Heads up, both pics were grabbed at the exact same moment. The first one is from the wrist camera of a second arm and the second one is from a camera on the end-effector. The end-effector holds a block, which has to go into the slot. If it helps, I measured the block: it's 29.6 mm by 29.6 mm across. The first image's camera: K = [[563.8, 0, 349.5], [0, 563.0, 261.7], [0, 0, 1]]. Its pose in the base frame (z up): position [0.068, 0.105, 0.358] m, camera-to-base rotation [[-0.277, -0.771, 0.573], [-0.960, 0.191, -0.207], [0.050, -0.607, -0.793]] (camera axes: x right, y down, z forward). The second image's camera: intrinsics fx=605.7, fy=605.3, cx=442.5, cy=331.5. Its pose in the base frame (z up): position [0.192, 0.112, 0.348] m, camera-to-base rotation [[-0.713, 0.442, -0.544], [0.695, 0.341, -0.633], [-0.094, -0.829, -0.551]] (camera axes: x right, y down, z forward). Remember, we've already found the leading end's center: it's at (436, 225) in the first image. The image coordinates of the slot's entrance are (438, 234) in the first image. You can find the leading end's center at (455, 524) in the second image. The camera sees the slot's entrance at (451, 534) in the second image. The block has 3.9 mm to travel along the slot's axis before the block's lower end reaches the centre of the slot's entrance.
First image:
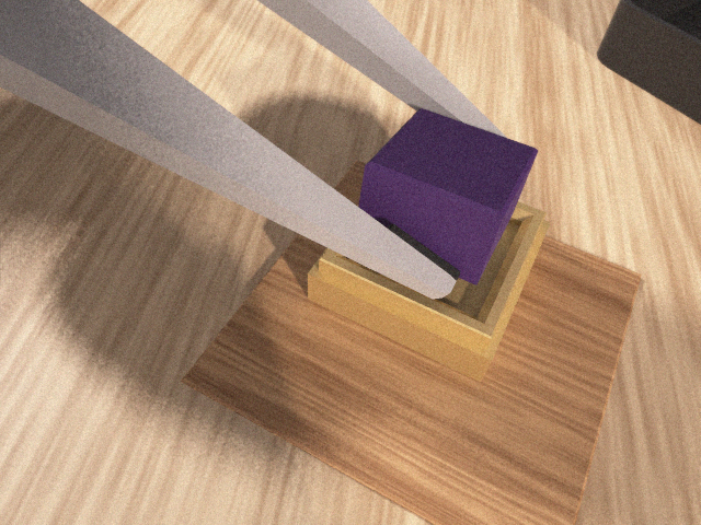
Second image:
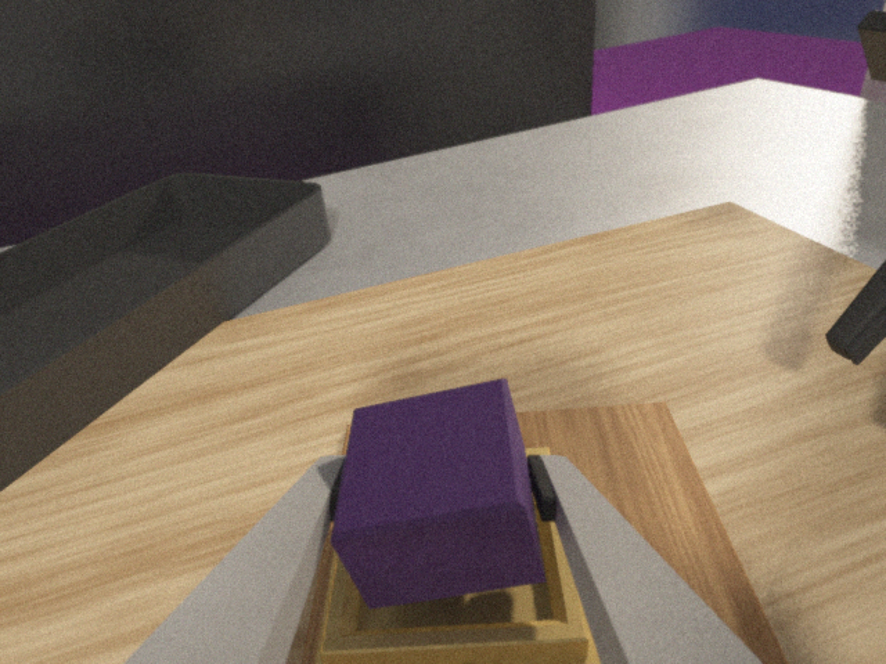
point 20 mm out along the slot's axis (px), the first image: (454, 174)
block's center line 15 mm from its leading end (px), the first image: (451, 173)
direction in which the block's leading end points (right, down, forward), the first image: [-0.11, 0.72, 0.69]
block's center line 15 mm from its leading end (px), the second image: (433, 469)
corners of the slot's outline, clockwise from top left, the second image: (371, 473), (529, 463), (554, 613), (351, 624)
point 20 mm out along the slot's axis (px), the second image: (440, 458)
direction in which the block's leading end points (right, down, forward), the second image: [0.25, 0.80, 0.55]
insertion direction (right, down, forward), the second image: [0.09, 0.83, 0.55]
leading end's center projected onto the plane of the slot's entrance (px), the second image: (457, 537)
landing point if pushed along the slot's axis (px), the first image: (433, 235)
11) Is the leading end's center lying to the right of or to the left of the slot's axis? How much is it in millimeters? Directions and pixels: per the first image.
left, 1 mm
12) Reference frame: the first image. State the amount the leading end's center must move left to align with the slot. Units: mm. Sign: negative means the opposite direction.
-1
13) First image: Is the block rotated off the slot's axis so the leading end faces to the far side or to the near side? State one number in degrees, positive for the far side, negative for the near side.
-9
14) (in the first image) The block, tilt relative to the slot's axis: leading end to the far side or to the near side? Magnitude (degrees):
near side, 9°
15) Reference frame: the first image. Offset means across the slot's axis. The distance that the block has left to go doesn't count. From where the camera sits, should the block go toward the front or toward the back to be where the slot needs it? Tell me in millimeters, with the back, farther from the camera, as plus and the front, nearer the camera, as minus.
+1 mm
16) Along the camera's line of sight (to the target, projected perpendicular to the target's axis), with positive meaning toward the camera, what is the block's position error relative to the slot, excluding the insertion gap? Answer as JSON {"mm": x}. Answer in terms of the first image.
{"mm": 1}
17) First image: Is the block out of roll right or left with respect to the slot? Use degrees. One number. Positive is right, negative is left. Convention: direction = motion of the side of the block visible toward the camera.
0
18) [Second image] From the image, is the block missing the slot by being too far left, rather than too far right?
No
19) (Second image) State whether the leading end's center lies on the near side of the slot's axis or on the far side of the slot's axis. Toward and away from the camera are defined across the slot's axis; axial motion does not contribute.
near side
